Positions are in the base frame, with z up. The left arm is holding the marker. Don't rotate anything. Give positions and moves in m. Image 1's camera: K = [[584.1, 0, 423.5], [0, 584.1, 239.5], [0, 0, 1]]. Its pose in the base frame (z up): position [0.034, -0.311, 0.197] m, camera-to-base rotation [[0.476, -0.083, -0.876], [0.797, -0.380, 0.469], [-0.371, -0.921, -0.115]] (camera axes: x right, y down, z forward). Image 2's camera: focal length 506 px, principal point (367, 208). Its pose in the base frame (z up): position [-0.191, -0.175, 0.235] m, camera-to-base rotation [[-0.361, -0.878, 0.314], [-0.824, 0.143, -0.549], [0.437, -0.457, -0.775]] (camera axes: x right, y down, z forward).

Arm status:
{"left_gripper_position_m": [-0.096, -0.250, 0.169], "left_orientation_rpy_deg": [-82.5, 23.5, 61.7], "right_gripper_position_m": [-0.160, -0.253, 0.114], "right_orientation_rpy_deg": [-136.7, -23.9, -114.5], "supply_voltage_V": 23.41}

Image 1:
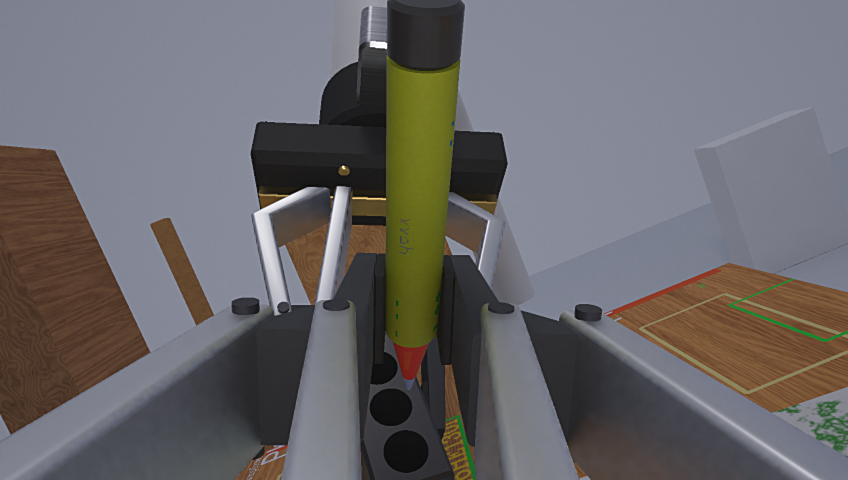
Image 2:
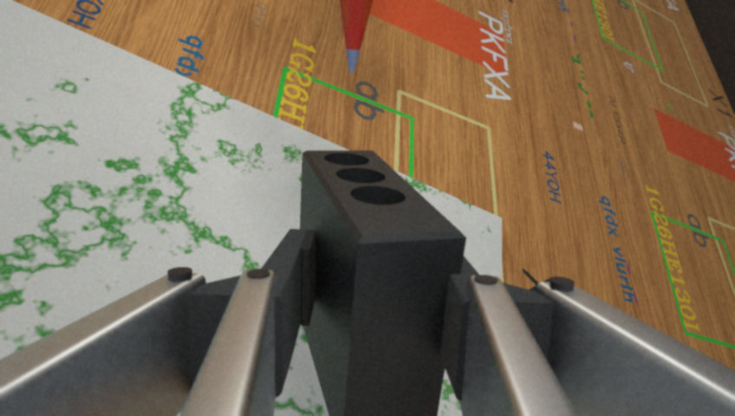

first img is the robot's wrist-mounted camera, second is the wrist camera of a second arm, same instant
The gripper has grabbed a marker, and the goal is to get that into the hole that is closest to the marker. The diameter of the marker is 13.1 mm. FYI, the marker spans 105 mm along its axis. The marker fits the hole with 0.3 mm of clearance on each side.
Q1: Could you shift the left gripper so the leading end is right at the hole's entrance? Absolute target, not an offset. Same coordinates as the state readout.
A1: [-0.111, -0.253, 0.147]
